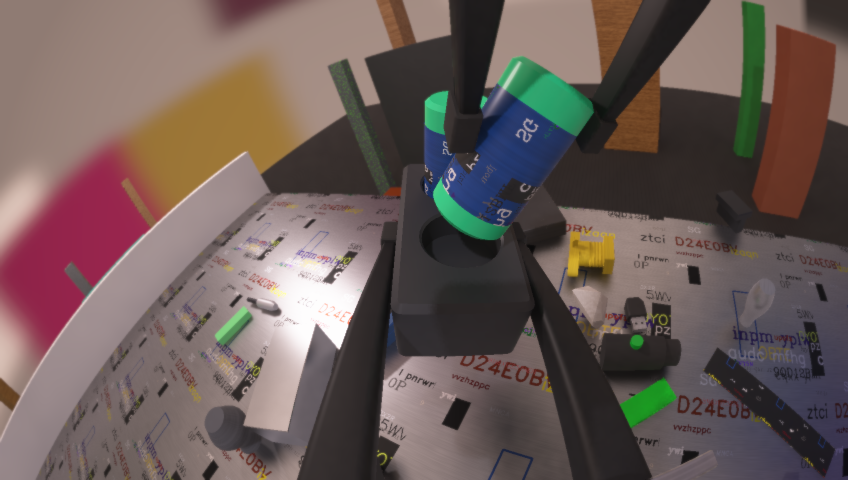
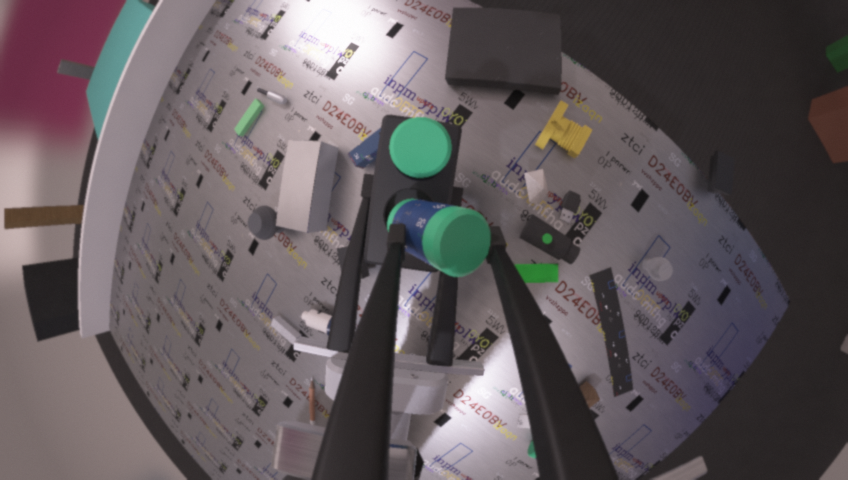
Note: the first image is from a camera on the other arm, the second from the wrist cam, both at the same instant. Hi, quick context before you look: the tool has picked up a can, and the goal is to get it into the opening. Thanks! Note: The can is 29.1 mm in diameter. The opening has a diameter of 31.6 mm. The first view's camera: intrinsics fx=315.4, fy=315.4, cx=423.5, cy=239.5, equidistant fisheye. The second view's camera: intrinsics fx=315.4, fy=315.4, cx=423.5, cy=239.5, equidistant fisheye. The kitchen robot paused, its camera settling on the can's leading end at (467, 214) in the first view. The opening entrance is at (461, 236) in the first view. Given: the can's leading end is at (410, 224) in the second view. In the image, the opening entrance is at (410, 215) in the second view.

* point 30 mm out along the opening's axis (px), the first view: (468, 169)
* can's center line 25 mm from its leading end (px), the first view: (505, 158)
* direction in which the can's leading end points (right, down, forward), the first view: [-0.43, 0.69, 0.58]
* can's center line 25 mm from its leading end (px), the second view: (431, 231)
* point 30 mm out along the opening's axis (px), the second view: (409, 222)
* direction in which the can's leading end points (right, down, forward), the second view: [-0.45, -0.19, 0.87]
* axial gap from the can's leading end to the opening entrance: 13.5 mm
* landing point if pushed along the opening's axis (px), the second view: (410, 220)
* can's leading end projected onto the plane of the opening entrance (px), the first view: (463, 241)
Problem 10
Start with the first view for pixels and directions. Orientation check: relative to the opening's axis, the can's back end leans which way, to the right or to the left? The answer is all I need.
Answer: right
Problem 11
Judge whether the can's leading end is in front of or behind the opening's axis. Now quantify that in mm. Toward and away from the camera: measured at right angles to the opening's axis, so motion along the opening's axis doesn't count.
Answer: 3.1 mm in front
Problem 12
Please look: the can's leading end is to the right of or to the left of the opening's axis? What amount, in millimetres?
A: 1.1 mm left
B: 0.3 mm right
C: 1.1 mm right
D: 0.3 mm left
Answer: C
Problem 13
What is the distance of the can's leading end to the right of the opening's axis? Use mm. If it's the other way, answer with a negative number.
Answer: 1.1
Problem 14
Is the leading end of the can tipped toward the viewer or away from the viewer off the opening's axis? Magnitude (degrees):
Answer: 8° toward
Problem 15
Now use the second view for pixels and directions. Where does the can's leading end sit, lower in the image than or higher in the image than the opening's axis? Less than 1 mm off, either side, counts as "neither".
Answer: lower
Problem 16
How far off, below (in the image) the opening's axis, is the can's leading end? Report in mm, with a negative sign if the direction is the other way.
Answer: 3.3
